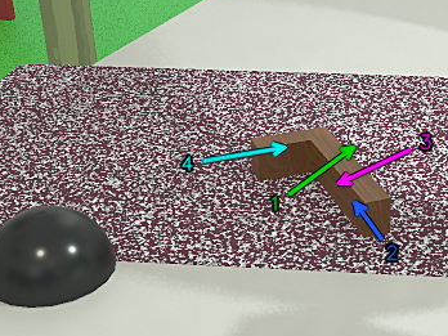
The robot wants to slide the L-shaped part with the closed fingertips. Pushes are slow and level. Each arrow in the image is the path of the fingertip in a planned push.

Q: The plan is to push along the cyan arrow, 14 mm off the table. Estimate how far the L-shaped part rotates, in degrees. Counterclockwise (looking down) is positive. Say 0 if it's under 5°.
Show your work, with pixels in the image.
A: The push goes from [204, 160] to [284, 147].
In the image, it goes mostly right.
The center of mass is at [326, 172]. Projected to the push's height, it's at [326, 167].
The push's line passes above the center of mass.
Pushing right, above the center of mass, turns it clockwise.
Answer: -24
